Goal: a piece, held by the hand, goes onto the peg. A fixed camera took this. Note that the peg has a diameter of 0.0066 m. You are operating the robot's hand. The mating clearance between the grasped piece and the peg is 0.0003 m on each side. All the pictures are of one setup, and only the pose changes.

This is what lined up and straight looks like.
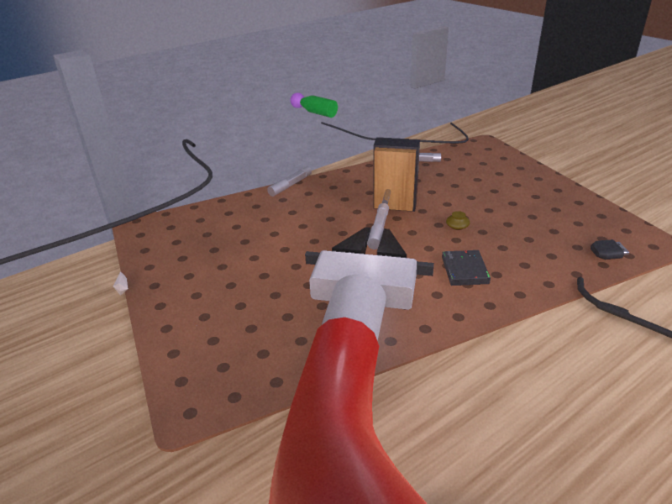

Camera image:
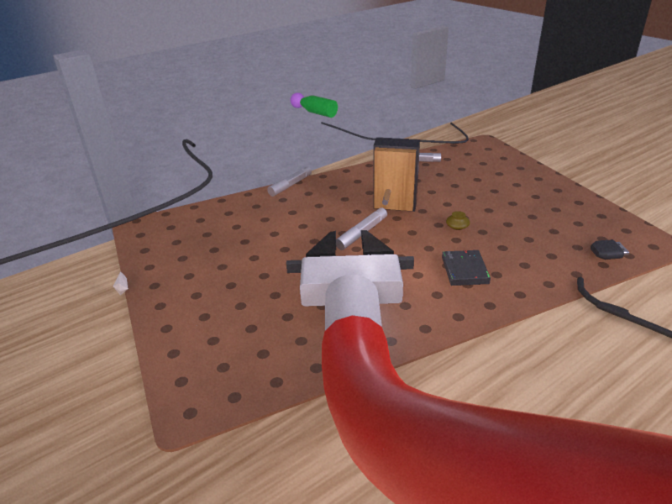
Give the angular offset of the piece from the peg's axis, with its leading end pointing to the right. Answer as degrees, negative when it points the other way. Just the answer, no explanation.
28.4

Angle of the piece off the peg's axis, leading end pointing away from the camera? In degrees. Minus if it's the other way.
-11.4

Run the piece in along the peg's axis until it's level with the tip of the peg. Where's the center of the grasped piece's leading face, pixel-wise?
(385, 205)

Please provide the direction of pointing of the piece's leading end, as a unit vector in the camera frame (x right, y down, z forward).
[0.67, -0.50, 0.55]

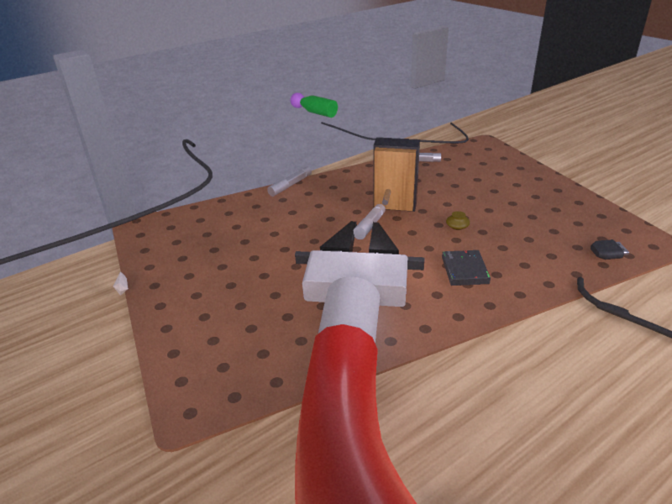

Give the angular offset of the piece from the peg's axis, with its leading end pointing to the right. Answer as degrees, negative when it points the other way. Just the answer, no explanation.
10.6

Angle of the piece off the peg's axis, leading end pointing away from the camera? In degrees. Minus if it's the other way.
7.7

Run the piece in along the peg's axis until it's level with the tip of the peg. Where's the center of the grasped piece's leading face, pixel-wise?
(381, 202)

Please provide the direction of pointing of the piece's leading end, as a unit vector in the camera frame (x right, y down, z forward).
[0.36, -0.40, 0.84]

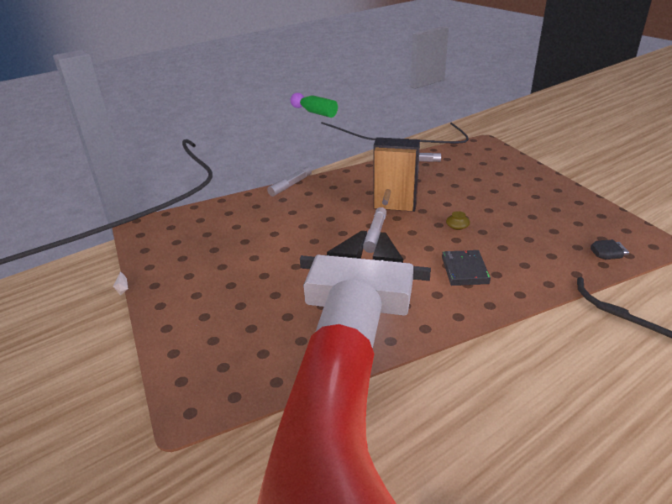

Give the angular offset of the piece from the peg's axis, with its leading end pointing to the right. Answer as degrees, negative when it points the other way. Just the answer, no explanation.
1.4

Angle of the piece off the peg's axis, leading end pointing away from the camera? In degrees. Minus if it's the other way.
1.8

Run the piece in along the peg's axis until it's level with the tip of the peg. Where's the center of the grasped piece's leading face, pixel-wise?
(384, 201)

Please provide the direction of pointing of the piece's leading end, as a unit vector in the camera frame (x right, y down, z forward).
[0.22, -0.54, 0.81]

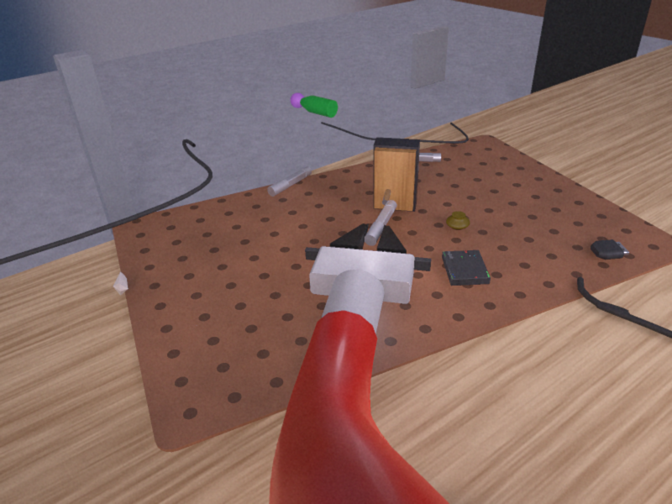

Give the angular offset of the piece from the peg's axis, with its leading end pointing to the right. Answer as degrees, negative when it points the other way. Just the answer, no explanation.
10.0

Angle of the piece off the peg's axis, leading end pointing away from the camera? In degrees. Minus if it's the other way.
-4.3

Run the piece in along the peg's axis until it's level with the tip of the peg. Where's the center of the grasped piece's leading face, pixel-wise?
(392, 203)

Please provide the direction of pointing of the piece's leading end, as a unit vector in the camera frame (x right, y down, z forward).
[0.38, -0.57, 0.72]

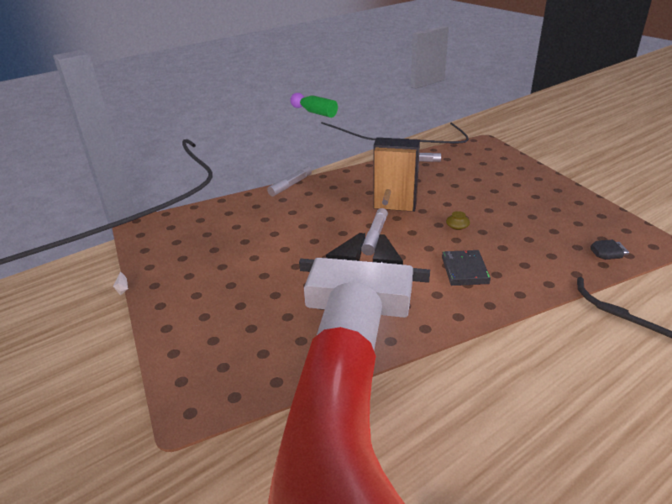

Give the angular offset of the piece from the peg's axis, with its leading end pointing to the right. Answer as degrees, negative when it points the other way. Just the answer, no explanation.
3.2

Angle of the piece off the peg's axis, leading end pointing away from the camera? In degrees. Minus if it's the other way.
-0.8

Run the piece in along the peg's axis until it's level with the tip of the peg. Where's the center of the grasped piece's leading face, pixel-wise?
(385, 202)

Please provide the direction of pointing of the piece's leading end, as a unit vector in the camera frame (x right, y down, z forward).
[0.26, -0.56, 0.78]

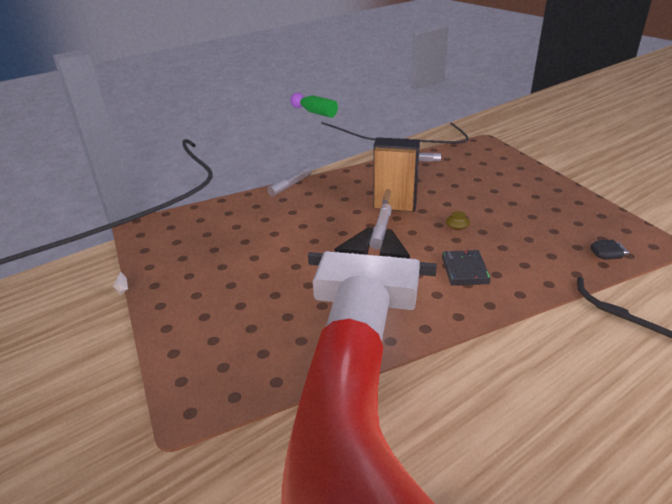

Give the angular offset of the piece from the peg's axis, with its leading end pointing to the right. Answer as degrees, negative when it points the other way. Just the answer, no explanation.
0.7

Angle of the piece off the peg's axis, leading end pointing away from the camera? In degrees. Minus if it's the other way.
0.5

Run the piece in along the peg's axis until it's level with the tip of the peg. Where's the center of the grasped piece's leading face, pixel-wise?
(387, 203)

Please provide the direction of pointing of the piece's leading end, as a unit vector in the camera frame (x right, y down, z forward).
[0.22, -0.56, 0.80]

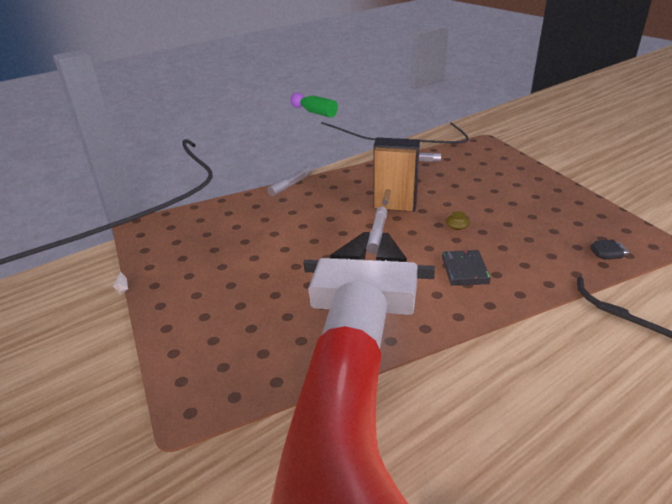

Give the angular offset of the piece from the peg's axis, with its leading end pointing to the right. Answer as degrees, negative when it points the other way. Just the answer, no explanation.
-1.1

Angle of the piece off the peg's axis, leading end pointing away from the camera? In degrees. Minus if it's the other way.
0.0

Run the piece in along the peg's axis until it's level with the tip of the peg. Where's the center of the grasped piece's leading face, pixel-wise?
(384, 201)

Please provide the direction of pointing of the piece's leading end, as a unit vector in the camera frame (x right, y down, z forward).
[0.19, -0.57, 0.80]
